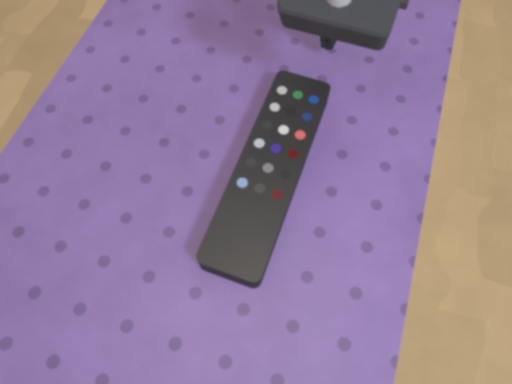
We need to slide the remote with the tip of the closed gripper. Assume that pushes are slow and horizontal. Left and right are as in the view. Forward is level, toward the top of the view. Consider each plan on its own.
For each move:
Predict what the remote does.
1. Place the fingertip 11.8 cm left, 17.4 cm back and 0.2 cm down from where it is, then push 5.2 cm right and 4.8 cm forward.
It slides, and turns counterclockwise by about 10° (seen from above).
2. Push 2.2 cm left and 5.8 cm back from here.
It slides along with almost no turn.
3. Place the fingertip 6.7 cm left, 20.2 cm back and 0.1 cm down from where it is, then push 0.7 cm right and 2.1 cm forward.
It slides along with almost no turn.
